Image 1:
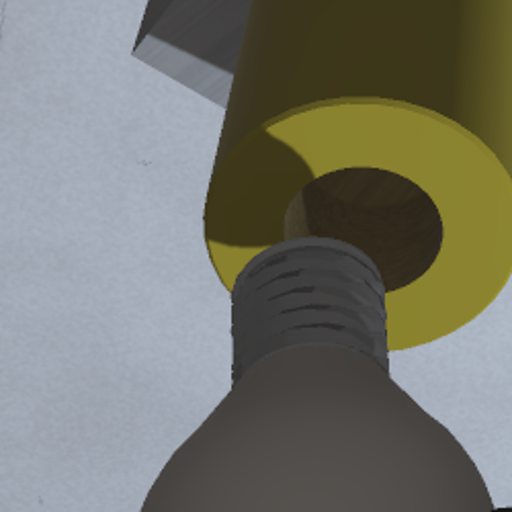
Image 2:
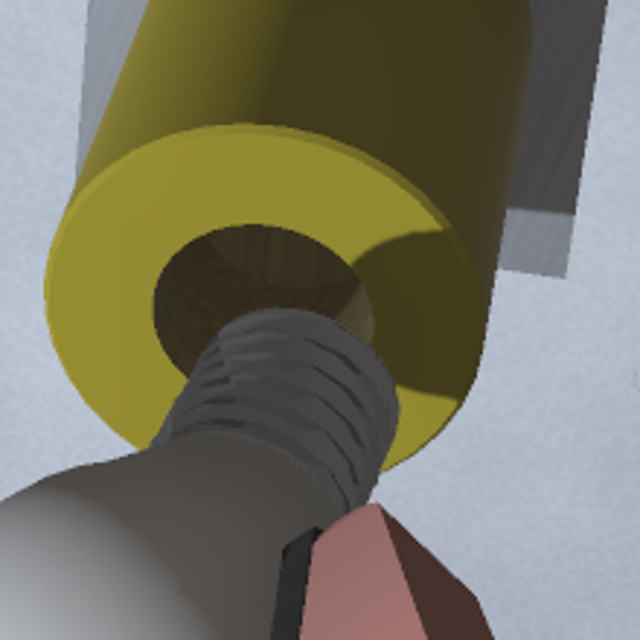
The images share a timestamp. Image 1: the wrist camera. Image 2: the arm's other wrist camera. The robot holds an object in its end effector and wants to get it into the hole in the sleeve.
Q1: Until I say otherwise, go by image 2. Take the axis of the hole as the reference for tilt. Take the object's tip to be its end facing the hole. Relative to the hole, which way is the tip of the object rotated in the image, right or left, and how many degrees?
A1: Right, 8.0 degrees
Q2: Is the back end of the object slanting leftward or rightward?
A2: It slants leftward.
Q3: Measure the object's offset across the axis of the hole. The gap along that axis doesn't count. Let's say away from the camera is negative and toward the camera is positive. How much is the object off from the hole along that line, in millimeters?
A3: +2.0 mm
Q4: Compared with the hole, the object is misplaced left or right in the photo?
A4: Right
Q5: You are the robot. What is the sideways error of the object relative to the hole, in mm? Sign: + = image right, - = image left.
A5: +3.2 mm
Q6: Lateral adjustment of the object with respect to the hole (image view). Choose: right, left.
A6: Left
